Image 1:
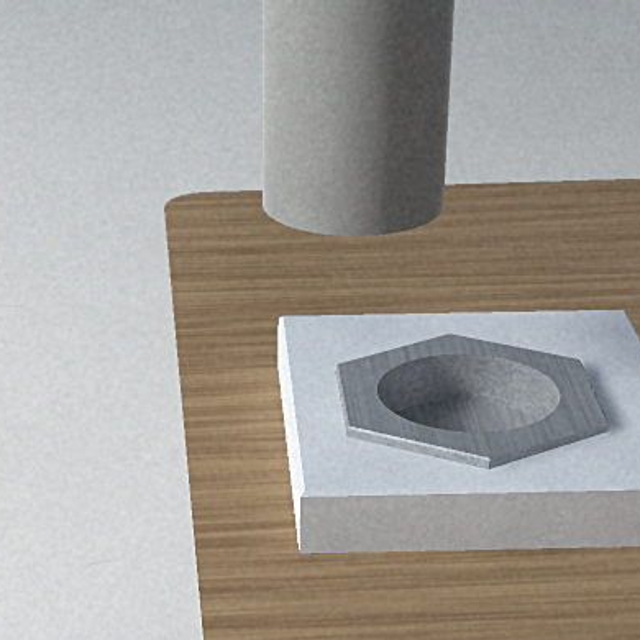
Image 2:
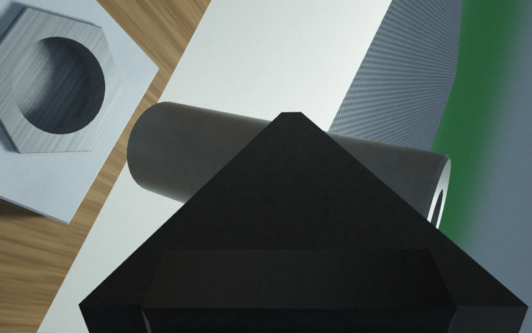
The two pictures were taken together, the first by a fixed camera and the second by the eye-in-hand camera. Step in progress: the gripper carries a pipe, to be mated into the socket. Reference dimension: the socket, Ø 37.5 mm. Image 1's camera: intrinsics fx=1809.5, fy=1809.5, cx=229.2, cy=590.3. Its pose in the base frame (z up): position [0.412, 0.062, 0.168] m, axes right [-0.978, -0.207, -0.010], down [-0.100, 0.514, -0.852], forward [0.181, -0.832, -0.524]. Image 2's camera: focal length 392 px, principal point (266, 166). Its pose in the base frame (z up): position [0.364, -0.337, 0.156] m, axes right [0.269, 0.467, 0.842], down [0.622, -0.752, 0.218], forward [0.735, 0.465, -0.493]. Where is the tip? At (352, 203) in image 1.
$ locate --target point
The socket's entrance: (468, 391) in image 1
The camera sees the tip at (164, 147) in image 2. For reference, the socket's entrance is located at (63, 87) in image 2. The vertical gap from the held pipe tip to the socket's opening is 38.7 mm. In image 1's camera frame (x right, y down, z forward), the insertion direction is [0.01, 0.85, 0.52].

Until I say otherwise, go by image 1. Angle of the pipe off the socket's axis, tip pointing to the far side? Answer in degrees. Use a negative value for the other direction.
0.0
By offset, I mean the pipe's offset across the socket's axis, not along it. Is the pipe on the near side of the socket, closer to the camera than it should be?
No
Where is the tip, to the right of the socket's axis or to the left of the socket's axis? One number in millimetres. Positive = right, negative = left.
-24.8
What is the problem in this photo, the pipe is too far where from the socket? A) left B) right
A
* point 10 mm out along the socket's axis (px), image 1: (471, 346)
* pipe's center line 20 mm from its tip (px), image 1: (355, 103)
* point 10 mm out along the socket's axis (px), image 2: (79, 90)
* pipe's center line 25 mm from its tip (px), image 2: (214, 160)
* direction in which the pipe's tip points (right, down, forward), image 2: [-0.84, -0.22, 0.49]
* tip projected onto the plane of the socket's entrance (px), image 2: (101, 130)
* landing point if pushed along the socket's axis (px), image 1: (348, 383)
